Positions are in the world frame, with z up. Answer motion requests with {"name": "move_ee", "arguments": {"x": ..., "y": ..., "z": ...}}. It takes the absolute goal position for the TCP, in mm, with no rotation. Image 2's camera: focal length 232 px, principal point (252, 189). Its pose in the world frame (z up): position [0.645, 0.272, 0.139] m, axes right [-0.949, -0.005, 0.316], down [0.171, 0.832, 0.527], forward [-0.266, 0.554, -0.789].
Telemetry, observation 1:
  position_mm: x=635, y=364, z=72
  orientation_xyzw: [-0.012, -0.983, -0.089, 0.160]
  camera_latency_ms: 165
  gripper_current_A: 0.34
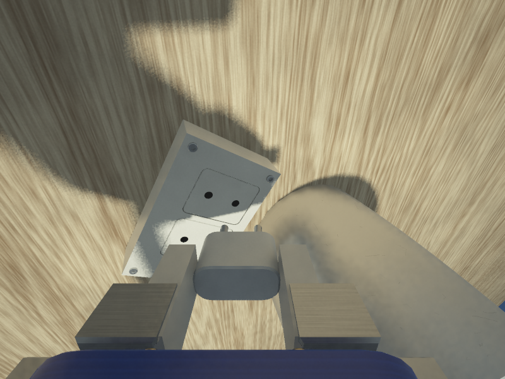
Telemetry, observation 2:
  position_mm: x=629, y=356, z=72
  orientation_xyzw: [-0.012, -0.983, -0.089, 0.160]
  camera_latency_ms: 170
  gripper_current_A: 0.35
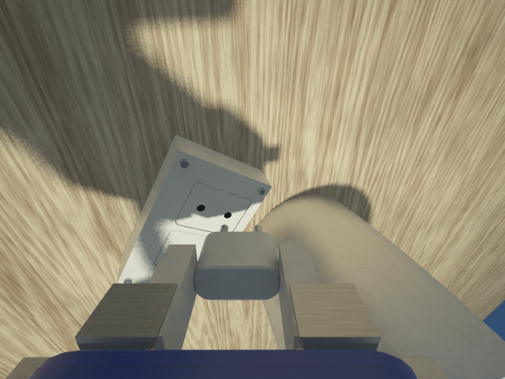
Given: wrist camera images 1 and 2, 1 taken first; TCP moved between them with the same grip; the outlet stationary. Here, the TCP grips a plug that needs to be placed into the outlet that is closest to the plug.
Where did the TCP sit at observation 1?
x=635, y=364, z=72
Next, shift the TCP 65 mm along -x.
{"name": "move_ee", "arguments": {"x": 564, "y": 356, "z": 72}}
